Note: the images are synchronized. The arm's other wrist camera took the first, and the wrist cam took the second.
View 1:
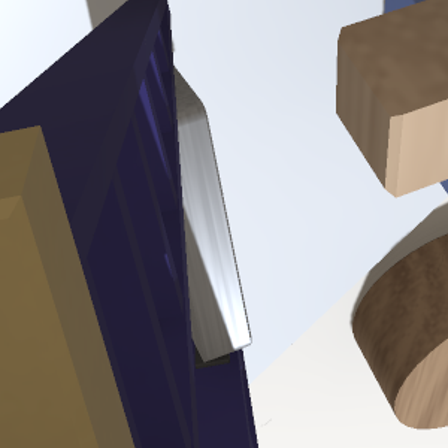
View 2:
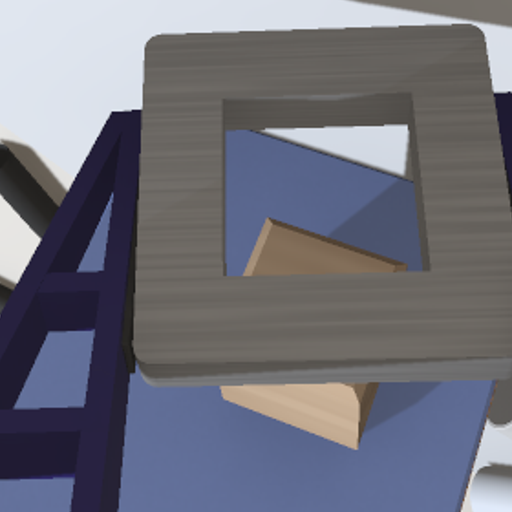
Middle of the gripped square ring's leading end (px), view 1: (189, 168)
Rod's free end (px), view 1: (360, 114)
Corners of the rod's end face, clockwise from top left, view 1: (337, 40), (390, 116), (384, 189), (335, 112)
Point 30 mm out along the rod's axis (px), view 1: (163, 182)
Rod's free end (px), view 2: (311, 302)
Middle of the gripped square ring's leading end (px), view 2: (320, 210)
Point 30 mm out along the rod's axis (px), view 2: (306, 184)
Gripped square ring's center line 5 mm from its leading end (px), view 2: (321, 187)
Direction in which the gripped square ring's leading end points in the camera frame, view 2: [0.06, 0.57, 0.82]
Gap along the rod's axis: 0.026 m
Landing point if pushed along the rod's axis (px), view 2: (322, 309)
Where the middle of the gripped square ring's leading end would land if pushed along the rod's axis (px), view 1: (362, 109)
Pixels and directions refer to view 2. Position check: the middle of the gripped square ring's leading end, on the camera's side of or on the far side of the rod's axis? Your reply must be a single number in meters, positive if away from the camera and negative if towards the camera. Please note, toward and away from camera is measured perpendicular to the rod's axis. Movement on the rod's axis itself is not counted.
-0.001
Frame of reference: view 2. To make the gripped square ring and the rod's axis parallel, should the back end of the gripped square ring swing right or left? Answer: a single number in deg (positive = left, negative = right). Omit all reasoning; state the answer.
1
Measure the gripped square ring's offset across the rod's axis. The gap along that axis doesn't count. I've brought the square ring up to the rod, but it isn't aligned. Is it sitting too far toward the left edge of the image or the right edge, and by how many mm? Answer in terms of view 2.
The right edge, 1 mm
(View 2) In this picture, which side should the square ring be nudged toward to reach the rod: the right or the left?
It should be nudged toward the left.
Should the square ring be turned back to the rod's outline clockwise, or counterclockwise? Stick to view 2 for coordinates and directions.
clockwise
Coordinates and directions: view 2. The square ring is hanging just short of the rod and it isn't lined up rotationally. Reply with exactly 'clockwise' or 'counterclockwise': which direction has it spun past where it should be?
counterclockwise
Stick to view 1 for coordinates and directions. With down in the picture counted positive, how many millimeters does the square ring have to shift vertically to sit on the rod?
1 mm
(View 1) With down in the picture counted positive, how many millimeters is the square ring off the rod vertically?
-1 mm
